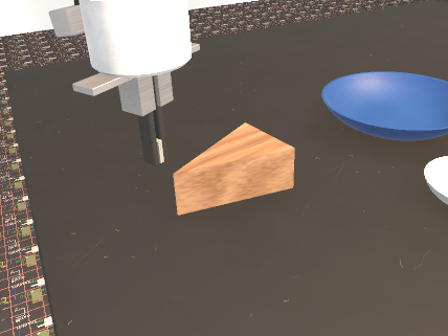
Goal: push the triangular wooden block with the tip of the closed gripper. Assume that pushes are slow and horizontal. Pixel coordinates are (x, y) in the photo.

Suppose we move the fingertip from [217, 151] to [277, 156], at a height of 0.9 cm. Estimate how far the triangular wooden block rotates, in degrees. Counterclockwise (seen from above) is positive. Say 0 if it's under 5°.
-39
